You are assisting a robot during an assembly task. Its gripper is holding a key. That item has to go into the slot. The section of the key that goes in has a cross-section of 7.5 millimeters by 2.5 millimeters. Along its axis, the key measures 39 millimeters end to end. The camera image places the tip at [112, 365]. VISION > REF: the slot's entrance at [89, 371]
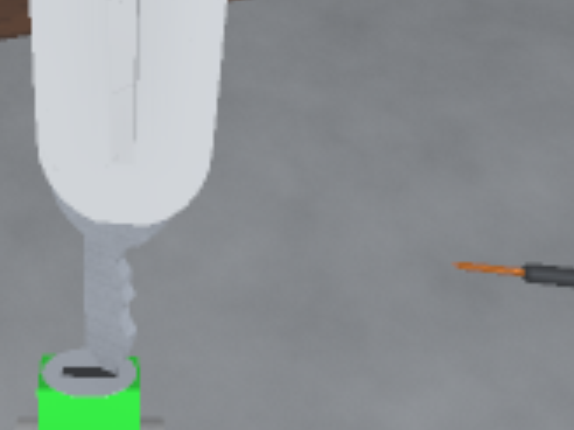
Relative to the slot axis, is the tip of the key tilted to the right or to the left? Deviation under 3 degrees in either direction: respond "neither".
neither

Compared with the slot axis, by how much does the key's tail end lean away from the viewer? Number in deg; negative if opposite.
-10

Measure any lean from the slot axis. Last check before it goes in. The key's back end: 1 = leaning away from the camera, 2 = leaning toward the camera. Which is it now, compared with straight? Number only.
2

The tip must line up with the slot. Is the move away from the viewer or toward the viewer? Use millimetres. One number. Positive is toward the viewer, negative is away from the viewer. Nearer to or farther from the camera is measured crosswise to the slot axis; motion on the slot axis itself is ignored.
-0.1

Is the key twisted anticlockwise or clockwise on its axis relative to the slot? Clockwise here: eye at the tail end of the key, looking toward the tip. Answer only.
Clockwise

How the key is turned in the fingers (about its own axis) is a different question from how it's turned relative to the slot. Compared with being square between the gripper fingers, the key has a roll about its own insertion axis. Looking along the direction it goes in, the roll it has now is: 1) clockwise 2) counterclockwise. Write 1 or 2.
1

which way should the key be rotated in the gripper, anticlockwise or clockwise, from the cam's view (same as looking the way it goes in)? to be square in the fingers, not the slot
anticlockwise

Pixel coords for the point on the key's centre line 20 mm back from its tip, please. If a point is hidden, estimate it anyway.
[111, 244]

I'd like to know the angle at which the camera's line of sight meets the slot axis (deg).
61 degrees

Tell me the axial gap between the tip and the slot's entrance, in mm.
1.0 mm

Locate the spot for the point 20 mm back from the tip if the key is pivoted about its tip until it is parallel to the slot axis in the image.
[112, 233]

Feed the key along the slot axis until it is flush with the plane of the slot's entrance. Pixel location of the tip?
[112, 372]
